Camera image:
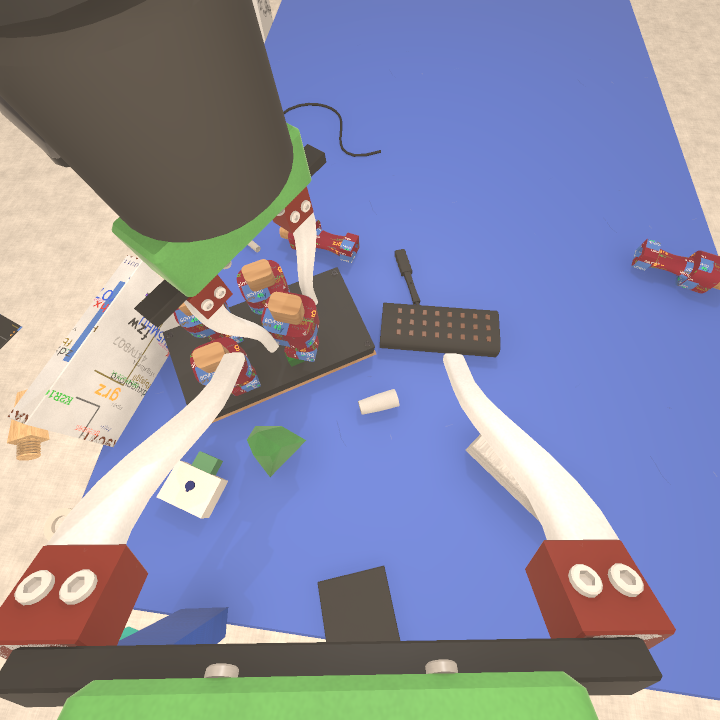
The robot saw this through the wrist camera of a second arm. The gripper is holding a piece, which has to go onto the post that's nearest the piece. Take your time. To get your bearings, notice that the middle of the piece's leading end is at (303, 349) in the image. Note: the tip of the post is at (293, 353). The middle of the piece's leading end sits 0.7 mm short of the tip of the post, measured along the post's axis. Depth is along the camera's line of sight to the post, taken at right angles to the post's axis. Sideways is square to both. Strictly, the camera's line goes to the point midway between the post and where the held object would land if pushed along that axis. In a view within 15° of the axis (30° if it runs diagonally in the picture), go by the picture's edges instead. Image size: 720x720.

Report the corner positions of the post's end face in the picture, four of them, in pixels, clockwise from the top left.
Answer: (287, 353), (297, 349), (299, 353), (289, 357)
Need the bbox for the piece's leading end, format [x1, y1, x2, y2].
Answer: [286, 335, 319, 362]
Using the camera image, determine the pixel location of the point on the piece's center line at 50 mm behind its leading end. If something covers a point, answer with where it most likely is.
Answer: (293, 326)
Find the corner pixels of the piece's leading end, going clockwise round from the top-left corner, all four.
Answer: (292, 335), (319, 341), (314, 362), (286, 356)
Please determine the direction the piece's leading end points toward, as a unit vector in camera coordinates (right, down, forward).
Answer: [-0.02, 0.28, 0.96]
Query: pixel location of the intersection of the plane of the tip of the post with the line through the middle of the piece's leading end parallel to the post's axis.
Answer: (303, 349)
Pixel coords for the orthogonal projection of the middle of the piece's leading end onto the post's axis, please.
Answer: (293, 353)
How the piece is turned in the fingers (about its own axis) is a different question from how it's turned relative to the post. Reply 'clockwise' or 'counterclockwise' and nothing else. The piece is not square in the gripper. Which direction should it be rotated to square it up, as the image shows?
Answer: clockwise
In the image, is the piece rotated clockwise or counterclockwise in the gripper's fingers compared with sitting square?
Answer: counterclockwise
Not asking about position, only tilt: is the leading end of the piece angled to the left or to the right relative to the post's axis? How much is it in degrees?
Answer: Right, 0.4°
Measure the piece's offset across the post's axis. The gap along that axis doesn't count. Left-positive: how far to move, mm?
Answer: 9.2 mm
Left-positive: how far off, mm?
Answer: -9.2 mm
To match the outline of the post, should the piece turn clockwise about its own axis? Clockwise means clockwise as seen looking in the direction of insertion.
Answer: No
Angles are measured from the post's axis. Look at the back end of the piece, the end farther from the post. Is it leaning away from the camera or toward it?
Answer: Away
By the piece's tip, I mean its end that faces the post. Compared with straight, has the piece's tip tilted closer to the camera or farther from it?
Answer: Closer to the camera.
